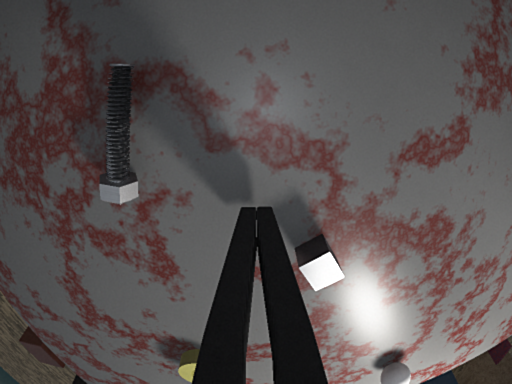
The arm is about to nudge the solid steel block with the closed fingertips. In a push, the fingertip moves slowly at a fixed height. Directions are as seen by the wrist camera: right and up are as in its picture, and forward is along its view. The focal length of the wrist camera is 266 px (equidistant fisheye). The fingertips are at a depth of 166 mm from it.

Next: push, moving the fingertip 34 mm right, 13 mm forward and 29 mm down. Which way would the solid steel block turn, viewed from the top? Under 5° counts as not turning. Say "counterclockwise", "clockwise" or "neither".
counterclockwise

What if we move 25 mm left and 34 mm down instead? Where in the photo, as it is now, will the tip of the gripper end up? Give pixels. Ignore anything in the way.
(218, 273)
